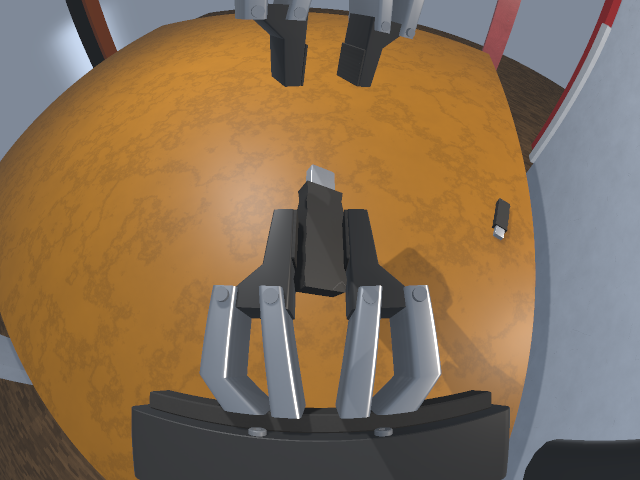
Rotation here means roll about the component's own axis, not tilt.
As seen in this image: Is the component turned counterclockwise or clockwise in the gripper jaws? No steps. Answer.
clockwise

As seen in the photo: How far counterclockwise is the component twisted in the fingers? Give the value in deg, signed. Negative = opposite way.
-30

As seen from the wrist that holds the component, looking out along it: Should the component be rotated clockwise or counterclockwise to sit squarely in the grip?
counterclockwise
